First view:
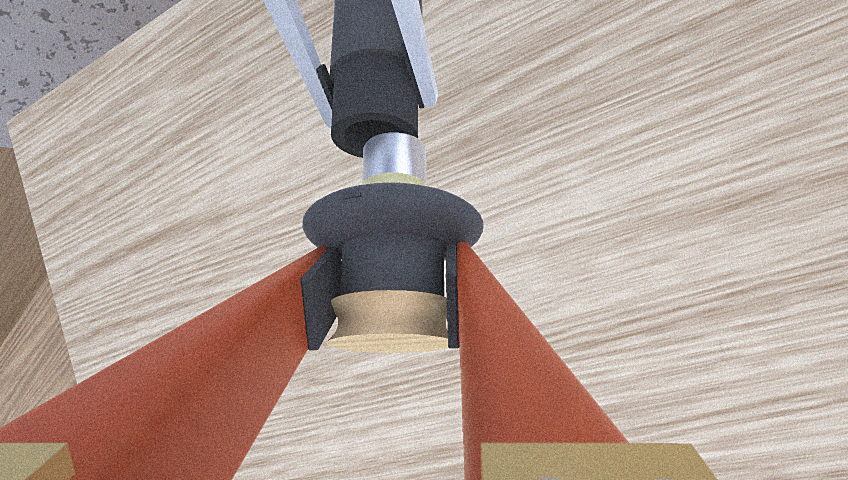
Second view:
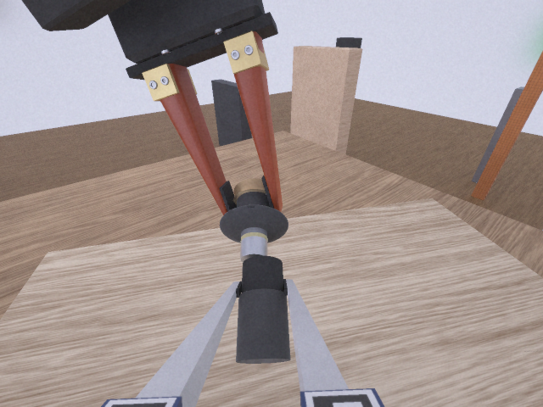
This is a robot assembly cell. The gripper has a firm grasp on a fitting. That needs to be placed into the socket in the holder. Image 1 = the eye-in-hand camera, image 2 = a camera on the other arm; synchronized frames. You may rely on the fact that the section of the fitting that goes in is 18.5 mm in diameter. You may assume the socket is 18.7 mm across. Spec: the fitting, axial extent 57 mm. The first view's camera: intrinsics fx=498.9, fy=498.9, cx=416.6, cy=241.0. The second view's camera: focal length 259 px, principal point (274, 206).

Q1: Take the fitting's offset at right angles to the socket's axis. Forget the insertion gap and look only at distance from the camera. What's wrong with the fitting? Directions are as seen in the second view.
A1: Too far from the camera.

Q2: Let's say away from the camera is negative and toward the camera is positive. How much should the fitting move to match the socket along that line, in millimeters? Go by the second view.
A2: +2 mm

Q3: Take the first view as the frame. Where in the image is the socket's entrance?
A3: (374, 137)

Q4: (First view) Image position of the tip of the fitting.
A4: (394, 148)

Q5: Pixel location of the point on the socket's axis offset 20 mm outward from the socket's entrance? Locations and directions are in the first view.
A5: (372, 199)

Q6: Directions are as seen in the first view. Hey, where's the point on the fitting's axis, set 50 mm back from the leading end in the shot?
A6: (392, 316)

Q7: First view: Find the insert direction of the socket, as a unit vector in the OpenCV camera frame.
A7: [0.00, -0.94, 0.34]

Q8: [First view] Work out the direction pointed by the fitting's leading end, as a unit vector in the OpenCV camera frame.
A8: [0.00, -0.94, 0.34]

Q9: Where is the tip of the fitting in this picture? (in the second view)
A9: (253, 259)

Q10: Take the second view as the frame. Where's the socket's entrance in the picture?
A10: (262, 264)

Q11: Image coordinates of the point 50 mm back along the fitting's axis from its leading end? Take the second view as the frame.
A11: (254, 199)

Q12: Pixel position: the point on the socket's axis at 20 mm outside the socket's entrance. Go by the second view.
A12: (262, 236)

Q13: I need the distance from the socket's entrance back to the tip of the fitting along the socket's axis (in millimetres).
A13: 4 mm

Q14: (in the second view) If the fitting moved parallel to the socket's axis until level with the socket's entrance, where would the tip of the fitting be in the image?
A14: (253, 265)

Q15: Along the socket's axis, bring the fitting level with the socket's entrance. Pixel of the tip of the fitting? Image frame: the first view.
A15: (394, 136)

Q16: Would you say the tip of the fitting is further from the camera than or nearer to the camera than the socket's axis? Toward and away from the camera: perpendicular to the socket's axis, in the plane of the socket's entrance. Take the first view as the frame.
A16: nearer
